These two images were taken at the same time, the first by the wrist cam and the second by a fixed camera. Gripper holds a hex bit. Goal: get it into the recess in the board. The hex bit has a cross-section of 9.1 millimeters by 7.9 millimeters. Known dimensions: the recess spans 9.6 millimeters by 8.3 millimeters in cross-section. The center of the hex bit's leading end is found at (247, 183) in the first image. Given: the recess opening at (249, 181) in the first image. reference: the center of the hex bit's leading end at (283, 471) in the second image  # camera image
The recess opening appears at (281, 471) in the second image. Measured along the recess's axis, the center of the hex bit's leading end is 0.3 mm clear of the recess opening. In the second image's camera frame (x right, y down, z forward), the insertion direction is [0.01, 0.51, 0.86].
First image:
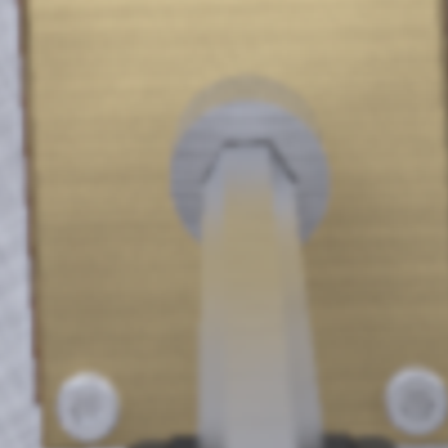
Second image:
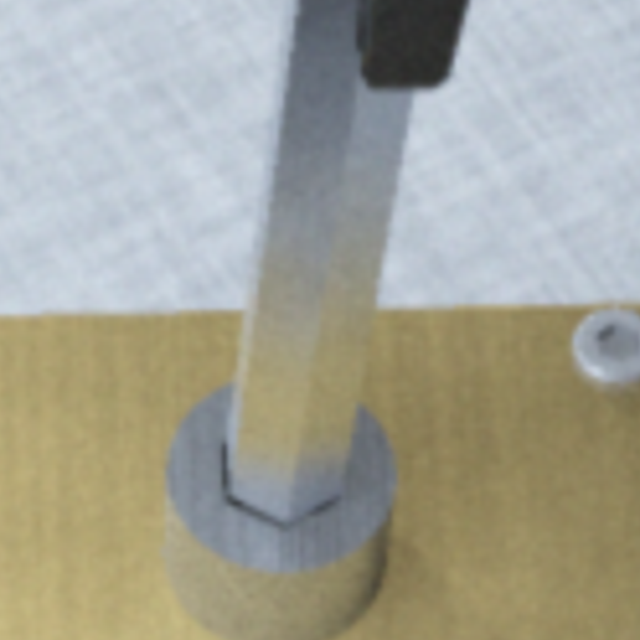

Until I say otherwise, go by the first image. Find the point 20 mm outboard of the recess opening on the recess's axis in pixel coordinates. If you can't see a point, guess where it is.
(251, 242)
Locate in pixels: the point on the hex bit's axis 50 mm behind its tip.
(258, 395)
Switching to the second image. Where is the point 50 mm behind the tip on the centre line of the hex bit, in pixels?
(350, 45)
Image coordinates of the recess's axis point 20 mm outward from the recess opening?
(293, 319)
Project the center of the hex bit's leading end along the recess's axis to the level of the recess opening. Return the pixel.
(282, 473)
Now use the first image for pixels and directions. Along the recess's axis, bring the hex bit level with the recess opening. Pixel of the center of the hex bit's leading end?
(247, 182)
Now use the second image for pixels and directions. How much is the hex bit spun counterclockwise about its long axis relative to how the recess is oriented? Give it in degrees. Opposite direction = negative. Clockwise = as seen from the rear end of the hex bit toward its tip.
0
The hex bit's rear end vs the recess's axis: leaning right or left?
right
